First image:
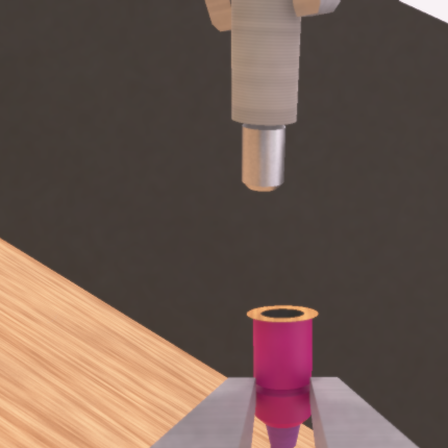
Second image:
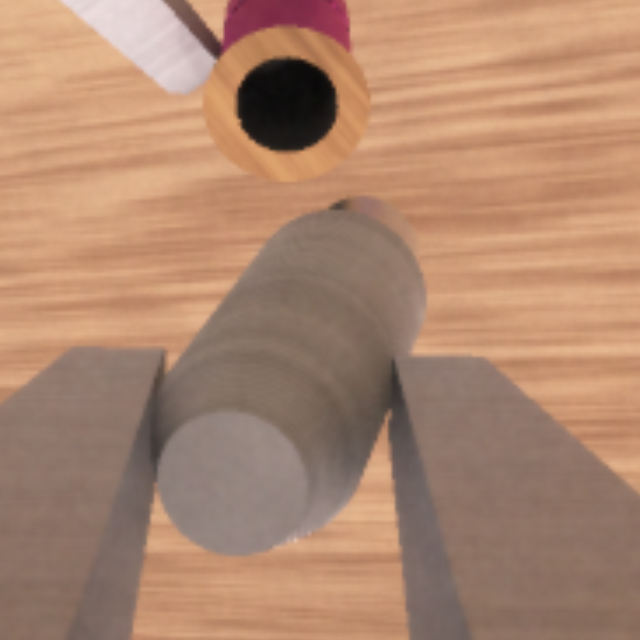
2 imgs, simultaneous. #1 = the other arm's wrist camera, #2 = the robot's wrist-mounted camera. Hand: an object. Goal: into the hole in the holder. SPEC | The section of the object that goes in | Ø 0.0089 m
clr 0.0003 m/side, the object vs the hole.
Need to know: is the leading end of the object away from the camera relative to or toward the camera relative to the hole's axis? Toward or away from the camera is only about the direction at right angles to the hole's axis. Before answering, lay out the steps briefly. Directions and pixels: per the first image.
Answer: The first image: tip at [262, 187], hole at [282, 313]
The second image: tip at [365, 246], hole at [286, 104]
Let g be the gap along the axis, d the offset away from the first image's camera, and s the offset to the right in the first image
s ≈ -4.0 mm
In the first image it looks 27.0 mm out along the axis: 0.97 g + 0.22 d = 27.0
In the second image it looks 11.3 mm out along the axis: 0.37 g + 0.73 d + 0.57 s = 11.3
Solving: g = 26.7 mm, d = 5.1 mm
=> away
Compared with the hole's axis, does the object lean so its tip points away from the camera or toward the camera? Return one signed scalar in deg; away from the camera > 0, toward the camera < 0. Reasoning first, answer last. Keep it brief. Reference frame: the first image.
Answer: If it were straight, the object would be seen about 89° from end-on
It's seen about 74° from end-on
Its rear end leans 89 - 74 = 15° toward the camera, so its tip points away from the camera
=> +15
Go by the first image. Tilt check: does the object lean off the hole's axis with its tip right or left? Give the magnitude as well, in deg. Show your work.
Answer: Tip at [262, 187]
30 mm back along its center line: [265, 32]
If it were straight, that would be at [260, 35]
The difference has a component of 5.5 px right
At about 5.1 px/mm, that's 5.5 / 5.1 = 1.1 mm
Its rear end leans asin(1.1 / 30) = 2° that way, so its tip points left
=> left, 2°
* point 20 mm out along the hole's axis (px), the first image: [282, 219]
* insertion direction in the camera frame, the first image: [0.00, 0.98, 0.22]
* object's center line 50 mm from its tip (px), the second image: [233, 481]
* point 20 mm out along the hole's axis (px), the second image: [286, 194]
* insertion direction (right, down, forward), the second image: [-0.03, -0.37, 0.93]
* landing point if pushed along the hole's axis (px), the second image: [355, 120]
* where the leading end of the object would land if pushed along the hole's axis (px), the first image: [264, 308]
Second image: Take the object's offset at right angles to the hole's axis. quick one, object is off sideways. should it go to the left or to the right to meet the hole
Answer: to the left
